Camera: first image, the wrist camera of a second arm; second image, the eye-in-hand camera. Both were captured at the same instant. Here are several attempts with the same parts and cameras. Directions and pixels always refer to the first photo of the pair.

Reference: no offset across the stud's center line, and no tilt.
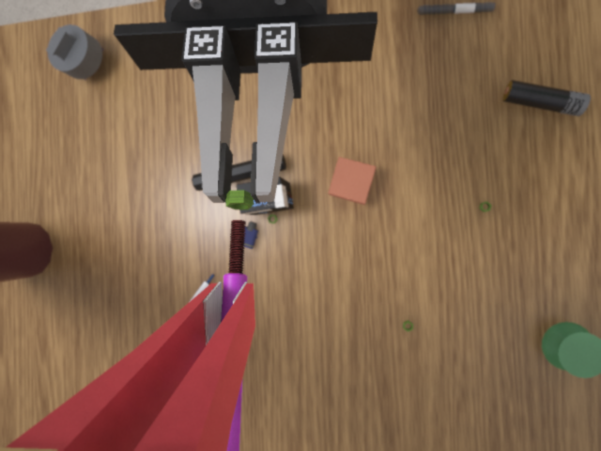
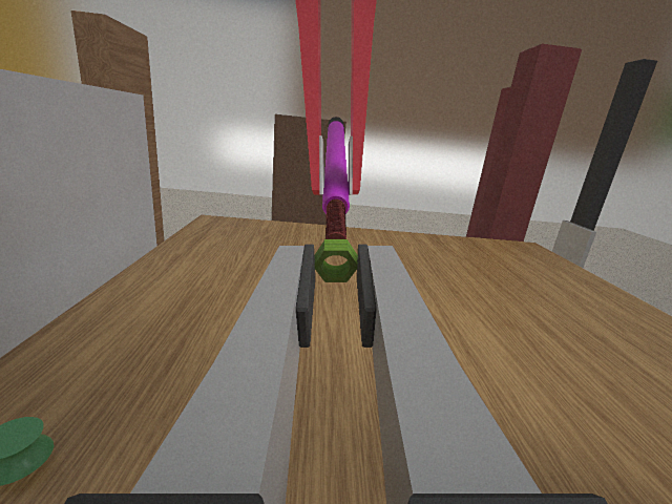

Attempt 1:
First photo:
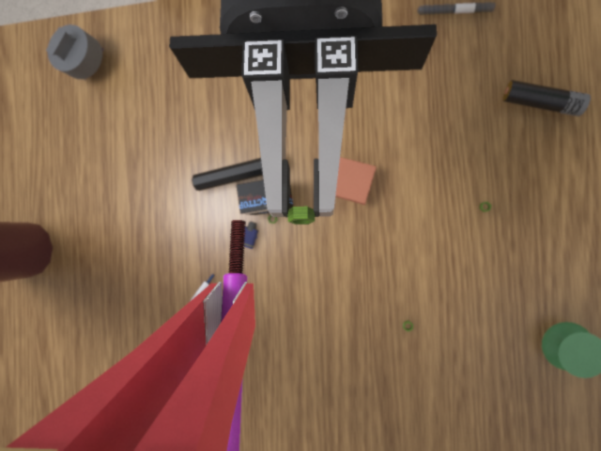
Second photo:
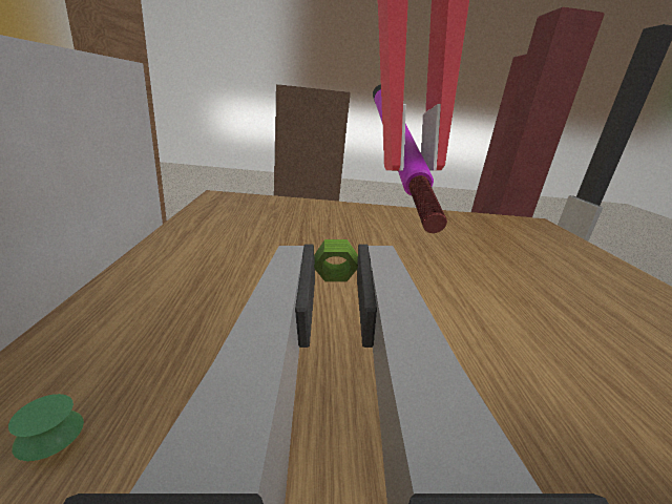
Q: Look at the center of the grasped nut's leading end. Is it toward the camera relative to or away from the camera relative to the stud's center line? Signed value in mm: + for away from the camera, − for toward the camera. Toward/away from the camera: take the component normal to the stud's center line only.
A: 4
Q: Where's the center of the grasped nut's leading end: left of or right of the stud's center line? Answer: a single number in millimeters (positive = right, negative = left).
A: 25
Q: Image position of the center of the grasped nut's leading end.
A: [301, 221]

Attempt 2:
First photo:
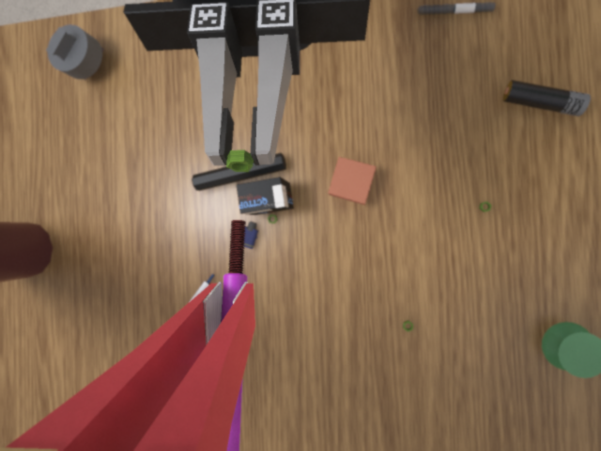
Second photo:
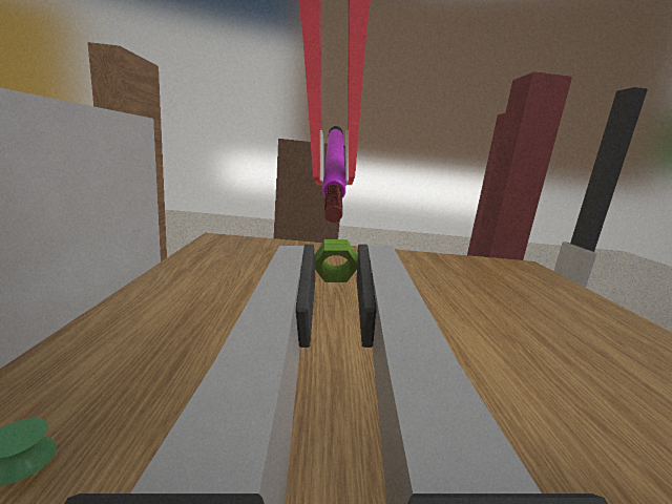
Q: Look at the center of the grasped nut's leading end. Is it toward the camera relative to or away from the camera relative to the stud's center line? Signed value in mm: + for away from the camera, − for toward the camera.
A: 1
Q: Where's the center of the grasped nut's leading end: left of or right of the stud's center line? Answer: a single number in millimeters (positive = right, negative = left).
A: -1
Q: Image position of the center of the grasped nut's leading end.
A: [239, 167]

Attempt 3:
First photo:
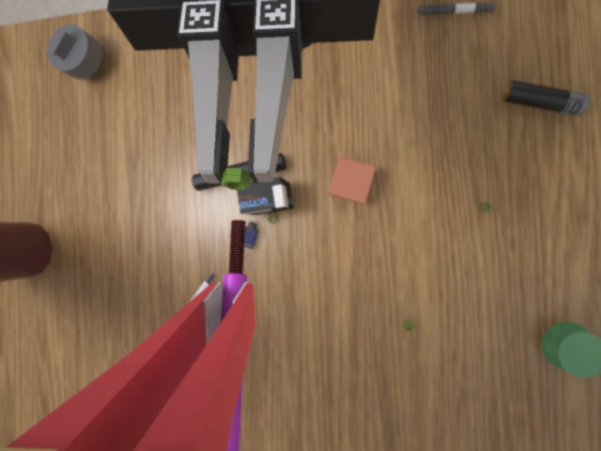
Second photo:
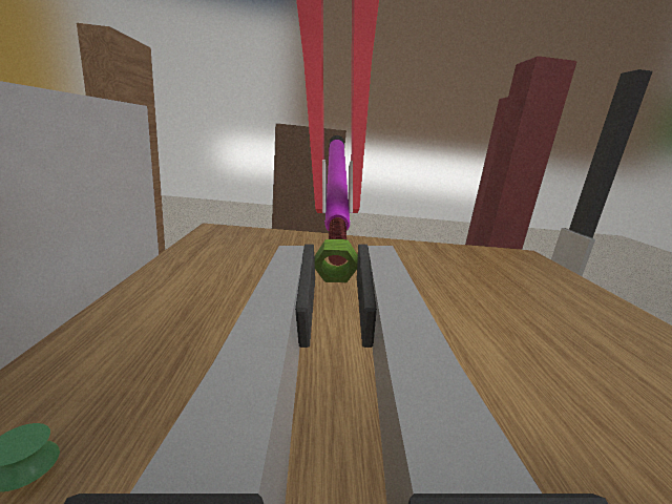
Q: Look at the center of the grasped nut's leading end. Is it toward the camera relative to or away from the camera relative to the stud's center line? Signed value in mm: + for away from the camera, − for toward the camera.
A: -9
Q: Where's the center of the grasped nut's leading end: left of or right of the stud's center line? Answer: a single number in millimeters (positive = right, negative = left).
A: -2
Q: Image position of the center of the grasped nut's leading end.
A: [235, 186]

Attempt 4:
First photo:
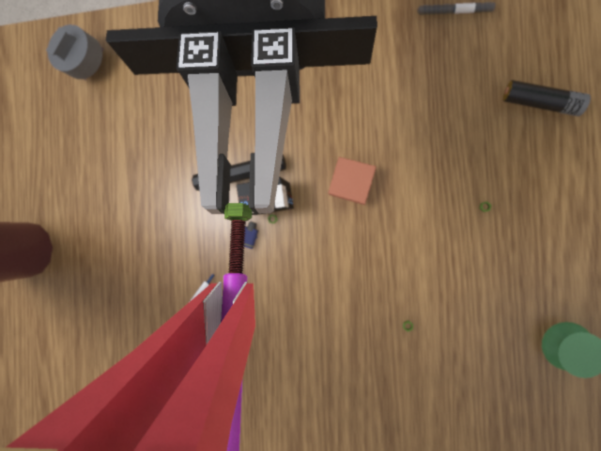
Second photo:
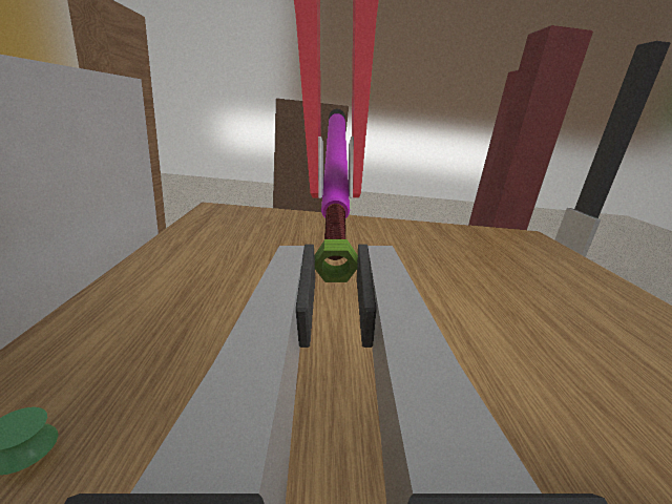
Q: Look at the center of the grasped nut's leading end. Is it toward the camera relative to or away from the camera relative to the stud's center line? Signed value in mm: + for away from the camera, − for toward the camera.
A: 0
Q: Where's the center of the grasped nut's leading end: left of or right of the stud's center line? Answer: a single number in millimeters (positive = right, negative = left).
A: 0
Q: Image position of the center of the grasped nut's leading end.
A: [238, 218]

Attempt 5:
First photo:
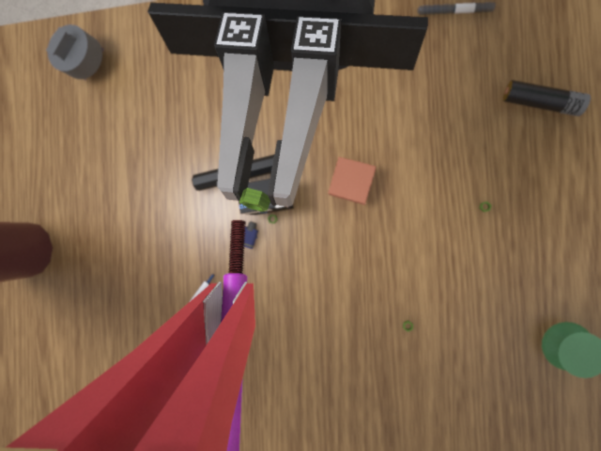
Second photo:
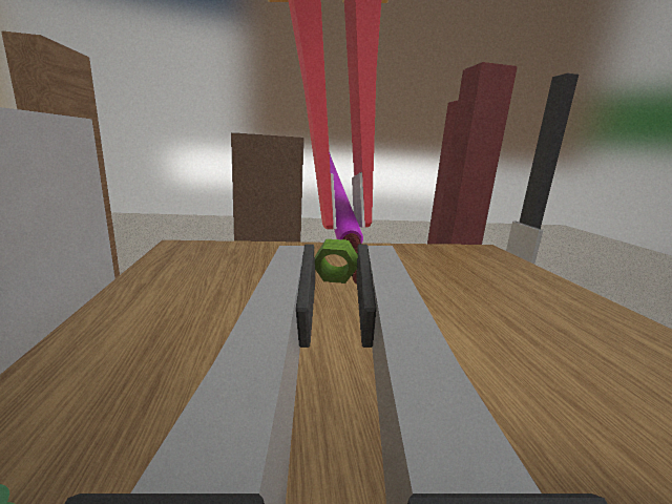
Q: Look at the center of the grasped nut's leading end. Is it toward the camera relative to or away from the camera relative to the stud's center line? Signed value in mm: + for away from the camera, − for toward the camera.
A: -11
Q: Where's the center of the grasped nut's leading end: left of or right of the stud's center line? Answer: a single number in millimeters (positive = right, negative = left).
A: 5
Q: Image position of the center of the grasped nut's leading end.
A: [253, 206]
